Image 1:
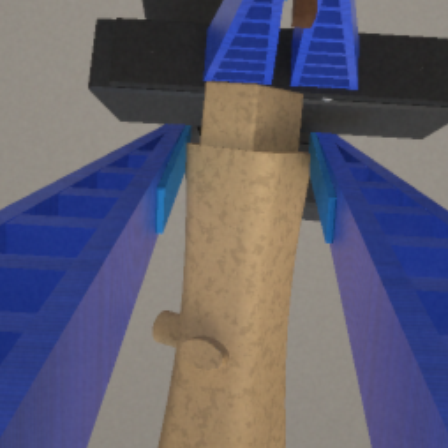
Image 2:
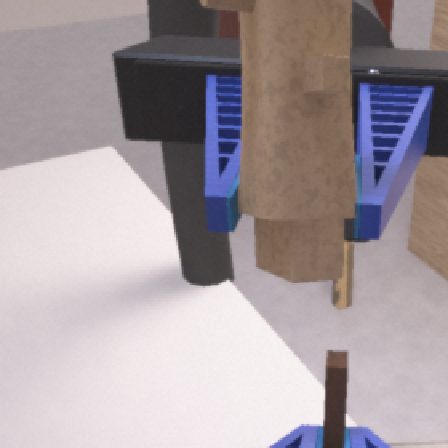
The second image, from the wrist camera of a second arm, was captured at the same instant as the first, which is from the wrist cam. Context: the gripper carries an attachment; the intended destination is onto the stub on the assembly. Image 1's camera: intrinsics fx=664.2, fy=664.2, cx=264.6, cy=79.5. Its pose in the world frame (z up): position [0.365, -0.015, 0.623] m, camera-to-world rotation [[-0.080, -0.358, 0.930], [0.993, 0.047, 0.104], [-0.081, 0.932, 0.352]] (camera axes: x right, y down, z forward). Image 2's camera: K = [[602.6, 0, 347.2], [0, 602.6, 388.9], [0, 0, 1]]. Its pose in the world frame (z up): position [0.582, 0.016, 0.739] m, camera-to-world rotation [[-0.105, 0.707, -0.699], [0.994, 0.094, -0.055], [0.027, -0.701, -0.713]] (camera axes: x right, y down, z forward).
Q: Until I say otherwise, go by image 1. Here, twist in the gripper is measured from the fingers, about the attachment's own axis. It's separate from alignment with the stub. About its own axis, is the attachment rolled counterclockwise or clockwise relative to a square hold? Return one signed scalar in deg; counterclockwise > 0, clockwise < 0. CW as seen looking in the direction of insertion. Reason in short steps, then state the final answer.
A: Across its leading end, its midline runs from (231, 86) to (282, 89)
Square in the fingers, that would run from (227, 84) to (285, 90)
So it's rolled about 29° counterclockwise
Final answer: +29

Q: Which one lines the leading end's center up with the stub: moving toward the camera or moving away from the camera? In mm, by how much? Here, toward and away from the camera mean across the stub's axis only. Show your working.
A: Image 1: leading end at (256, 87), stub at (303, 21)
Image 2: leading end at (297, 273), stub at (337, 358)
Let g be the gap along the axis, d the offset away from image 1's camera, and s the offset to the right in image 1
s ≈ -8.5 mm
In image 1 it looks 12.9 mm out along the axis: 0.98 g + 0.21 d + 0.01 s = 12.9
In image 2 it looks 17.0 mm out along the axis: 0.97 g - 0.26 d + 0.01 s = 17.0
Solving: g = 15.2 mm, d = -9.0 mm
Final answer: away, 9.0 mm

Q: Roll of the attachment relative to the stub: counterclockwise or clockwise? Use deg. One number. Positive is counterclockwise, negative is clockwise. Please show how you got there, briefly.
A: Across its leading end, its midline runs from (231, 86) to (282, 89)
Matched to the stub, that would run from (227, 84) to (285, 90)
So it's rolled about 29° counterclockwise
Final answer: +29

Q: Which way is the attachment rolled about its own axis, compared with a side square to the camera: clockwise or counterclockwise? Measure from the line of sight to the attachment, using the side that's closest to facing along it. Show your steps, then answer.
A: Across its leading end, its midline runs from (231, 86) to (282, 89)
Square to the camera, that would run from (227, 84) to (285, 90)
So it's rolled about 29° counterclockwise
Final answer: counterclockwise

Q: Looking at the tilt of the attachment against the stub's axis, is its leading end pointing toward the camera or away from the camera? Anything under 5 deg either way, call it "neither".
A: neither

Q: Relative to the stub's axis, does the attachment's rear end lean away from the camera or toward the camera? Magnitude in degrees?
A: away, 3 deg

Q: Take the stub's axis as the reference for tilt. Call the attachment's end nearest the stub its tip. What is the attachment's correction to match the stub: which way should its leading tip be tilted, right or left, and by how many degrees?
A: Left, 2 degrees

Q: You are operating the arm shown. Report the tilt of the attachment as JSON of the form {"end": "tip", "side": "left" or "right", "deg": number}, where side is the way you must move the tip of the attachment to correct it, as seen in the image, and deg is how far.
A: {"end": "tip", "side": "left", "deg": 2}
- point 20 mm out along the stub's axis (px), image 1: (298, 118)
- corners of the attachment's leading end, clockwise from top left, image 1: (204, 80), (257, 84), (304, 93), (255, 90)
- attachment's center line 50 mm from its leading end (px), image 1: (231, 357)
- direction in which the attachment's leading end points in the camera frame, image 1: [0.09, -0.99, 0.07]
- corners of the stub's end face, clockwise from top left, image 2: (327, 350), (348, 351), (348, 368), (325, 367)
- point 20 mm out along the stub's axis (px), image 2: (342, 255)
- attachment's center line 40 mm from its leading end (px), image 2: (294, 49)
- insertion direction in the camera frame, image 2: [-0.05, 0.95, 0.30]
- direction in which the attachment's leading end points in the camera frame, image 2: [-0.02, 0.93, 0.36]
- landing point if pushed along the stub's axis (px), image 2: (296, 346)
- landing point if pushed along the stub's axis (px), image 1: (261, 9)

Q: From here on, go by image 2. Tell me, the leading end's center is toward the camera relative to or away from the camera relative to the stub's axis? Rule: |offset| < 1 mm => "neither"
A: away

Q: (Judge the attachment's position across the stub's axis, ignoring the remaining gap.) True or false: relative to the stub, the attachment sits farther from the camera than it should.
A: True
